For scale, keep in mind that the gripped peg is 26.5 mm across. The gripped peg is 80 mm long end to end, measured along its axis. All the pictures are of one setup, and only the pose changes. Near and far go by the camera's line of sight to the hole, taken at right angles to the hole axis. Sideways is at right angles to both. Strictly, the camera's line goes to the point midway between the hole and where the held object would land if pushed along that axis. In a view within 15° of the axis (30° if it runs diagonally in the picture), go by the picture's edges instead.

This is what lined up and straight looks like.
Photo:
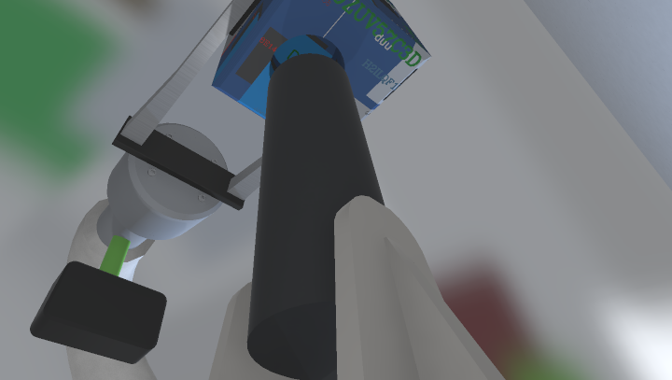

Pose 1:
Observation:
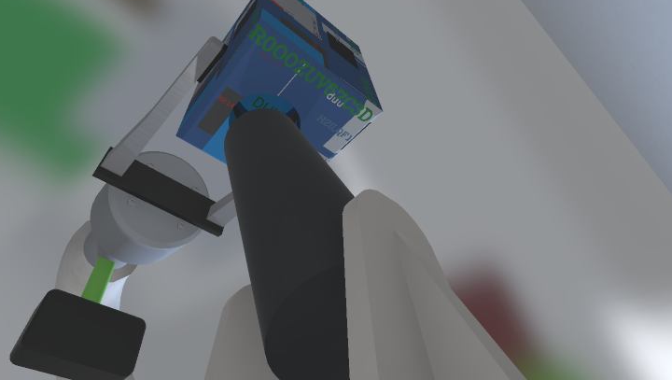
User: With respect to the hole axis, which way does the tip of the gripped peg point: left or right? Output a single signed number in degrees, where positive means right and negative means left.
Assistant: -12

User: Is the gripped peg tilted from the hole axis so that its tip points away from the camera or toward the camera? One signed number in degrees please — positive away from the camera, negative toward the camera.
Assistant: 17

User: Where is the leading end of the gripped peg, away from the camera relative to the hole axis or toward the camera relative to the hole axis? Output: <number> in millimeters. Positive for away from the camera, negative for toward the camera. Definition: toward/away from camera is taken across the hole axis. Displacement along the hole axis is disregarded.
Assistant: 0.0

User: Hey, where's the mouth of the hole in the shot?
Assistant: [264, 125]

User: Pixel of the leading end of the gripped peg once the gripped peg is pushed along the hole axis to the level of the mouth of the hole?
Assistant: [264, 125]

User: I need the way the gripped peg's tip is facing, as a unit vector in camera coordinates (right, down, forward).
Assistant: [-0.22, -0.38, 0.90]

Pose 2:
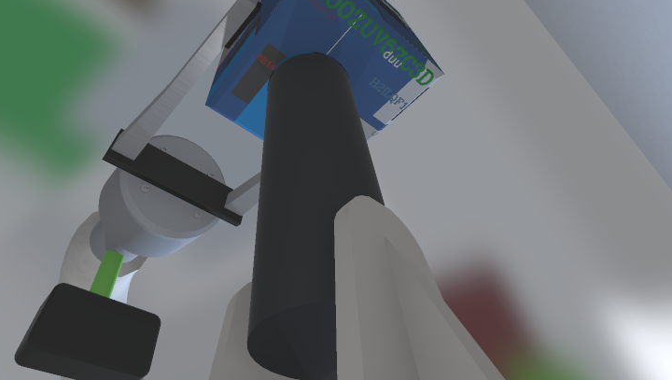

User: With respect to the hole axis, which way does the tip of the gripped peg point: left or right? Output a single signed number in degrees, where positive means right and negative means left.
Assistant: 0

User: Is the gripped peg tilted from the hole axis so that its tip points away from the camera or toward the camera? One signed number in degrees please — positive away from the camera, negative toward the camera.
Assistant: 0

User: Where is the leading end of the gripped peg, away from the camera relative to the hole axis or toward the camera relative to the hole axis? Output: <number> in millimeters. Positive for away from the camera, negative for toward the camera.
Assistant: 0.0

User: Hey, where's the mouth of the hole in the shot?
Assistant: [308, 90]

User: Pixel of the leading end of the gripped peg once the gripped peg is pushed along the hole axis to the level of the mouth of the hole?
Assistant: [308, 91]

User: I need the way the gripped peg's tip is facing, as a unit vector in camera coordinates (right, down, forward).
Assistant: [0.00, -0.62, 0.78]

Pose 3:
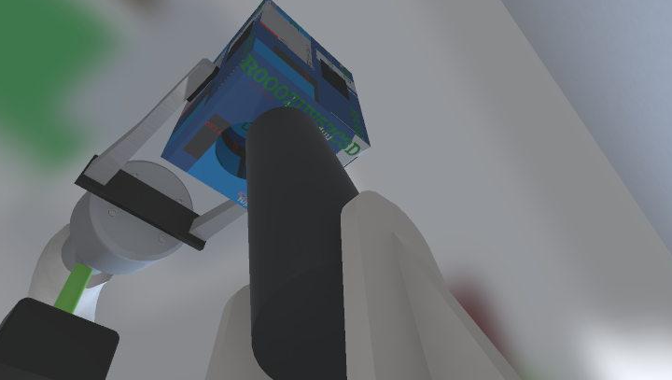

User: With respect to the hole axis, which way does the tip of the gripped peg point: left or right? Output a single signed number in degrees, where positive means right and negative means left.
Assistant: -6

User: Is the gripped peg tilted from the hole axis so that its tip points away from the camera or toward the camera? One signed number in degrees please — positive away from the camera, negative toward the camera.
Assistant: 16

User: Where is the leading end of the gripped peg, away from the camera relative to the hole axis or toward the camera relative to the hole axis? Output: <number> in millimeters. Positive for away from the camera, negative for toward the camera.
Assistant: -8.7

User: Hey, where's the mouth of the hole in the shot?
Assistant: [251, 152]

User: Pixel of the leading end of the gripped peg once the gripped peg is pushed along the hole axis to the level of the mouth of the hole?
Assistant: [284, 137]

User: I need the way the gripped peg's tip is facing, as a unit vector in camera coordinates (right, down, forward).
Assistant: [-0.11, -0.39, 0.92]

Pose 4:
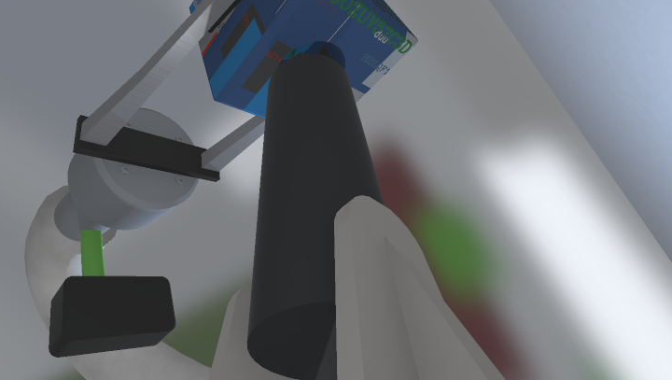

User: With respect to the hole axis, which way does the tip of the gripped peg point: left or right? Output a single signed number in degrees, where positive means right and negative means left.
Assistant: 10

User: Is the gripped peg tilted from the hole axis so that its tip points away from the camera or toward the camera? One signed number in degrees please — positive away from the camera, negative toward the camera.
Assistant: 20

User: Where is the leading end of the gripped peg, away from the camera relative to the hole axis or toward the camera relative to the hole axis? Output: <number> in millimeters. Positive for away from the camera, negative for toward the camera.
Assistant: -6.7

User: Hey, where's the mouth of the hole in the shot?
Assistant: [310, 73]

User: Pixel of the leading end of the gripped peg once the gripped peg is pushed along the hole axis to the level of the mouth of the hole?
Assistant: [295, 65]

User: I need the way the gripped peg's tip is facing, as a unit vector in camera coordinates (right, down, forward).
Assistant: [0.00, -0.62, 0.78]

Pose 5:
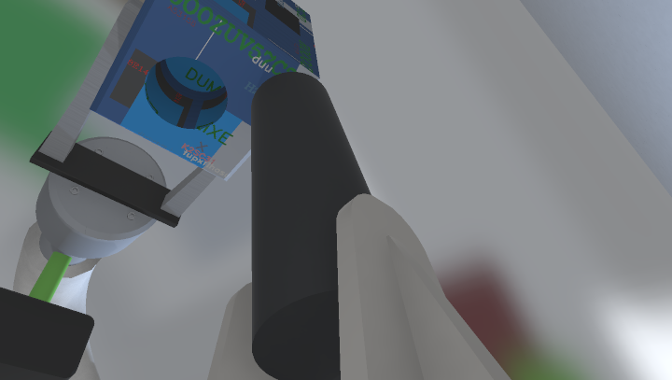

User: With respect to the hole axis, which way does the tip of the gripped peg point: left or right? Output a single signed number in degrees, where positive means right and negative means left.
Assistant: -3

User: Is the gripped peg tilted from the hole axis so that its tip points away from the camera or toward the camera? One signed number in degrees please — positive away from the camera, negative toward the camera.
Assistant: 6

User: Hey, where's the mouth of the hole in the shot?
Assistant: [186, 95]

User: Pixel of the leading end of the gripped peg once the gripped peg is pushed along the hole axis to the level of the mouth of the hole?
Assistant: [291, 107]

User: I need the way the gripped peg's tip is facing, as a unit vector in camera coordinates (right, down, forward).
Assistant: [-0.08, -0.55, 0.83]

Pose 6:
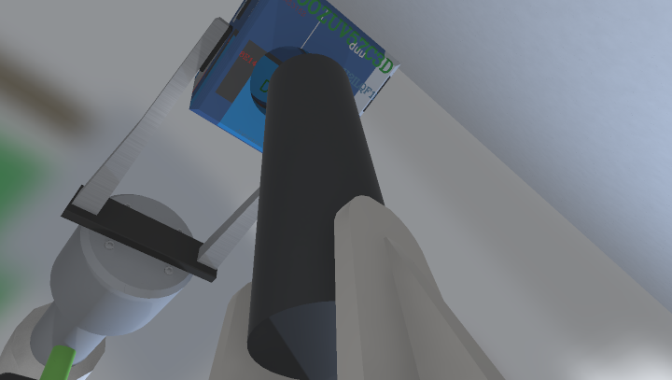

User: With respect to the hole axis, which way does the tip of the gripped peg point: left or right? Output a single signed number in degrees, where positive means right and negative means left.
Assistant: 10

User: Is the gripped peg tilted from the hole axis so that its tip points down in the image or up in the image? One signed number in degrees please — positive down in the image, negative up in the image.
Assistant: -16

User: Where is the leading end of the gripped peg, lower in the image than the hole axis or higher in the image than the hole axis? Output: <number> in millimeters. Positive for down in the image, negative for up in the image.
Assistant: -0.3

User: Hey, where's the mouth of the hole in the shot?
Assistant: [287, 85]

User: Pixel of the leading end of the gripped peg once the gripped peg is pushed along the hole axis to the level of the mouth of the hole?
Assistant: [299, 84]

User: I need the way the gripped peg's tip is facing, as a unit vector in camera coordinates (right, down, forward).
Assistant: [0.00, -0.62, 0.78]

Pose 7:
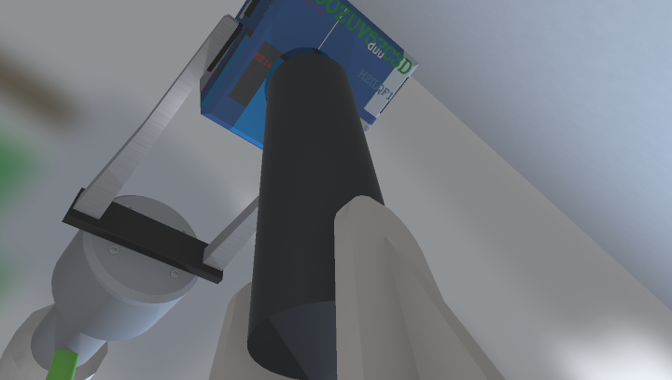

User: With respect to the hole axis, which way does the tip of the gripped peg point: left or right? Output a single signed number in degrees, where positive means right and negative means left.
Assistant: 12

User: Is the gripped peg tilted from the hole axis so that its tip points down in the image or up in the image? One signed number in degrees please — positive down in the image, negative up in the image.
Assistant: -14

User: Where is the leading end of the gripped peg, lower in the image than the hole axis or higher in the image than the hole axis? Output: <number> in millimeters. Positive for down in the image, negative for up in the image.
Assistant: 0.0

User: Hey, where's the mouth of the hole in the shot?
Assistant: [303, 87]

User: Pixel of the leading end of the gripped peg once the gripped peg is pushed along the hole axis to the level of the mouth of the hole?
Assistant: [303, 87]

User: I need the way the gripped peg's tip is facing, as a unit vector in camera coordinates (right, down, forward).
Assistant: [0.00, -0.62, 0.78]
